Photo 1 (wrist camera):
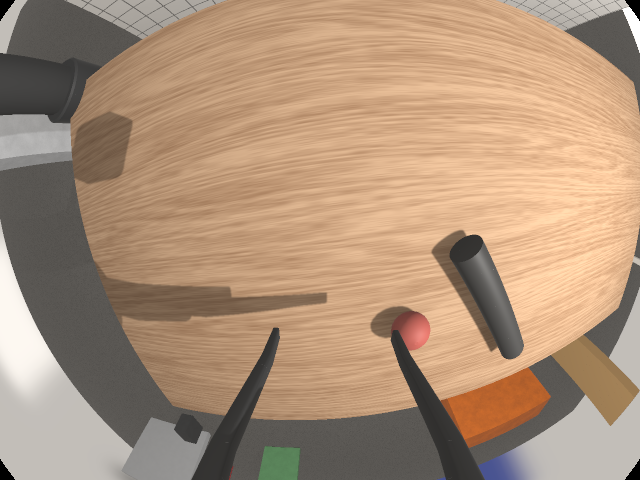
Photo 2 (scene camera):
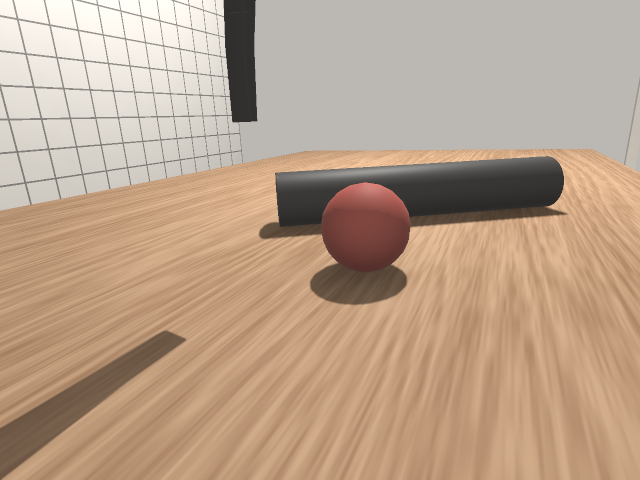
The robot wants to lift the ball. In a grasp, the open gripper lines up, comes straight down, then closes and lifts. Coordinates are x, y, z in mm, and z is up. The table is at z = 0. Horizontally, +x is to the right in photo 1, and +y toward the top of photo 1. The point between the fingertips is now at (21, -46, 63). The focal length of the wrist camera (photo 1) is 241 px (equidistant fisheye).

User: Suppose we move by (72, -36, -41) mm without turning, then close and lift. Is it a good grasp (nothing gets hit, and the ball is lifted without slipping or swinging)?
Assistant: Yes

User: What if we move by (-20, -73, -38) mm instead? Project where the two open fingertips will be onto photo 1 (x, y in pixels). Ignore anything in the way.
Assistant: (272, 364) and (351, 368)

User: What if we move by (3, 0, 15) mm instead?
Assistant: (280, 348) and (400, 349)
